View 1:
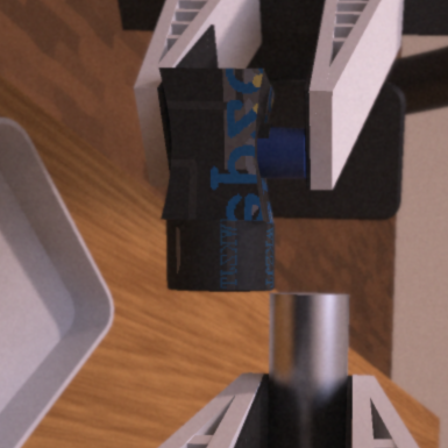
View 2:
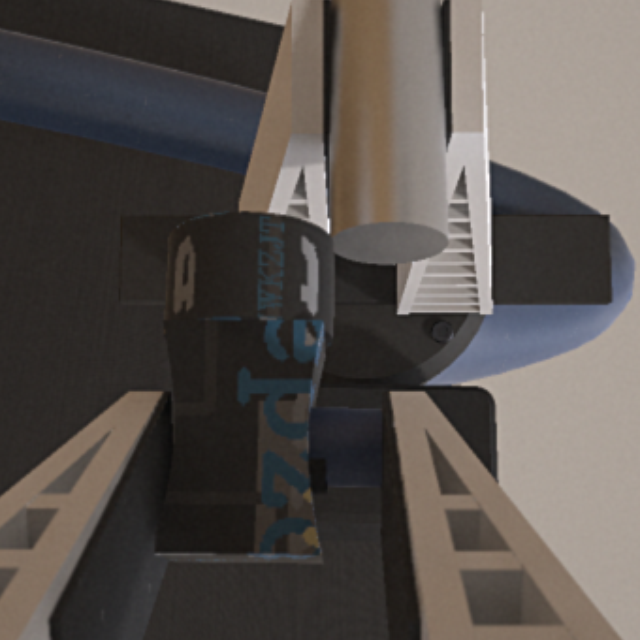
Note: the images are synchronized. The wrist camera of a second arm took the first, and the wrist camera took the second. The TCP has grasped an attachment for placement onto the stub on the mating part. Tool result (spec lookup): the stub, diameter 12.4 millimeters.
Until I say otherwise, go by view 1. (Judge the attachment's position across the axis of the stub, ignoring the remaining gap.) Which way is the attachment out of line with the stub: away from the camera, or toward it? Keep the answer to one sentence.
It is out of line away from the camera.

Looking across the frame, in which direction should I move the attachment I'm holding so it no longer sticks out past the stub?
To the right.
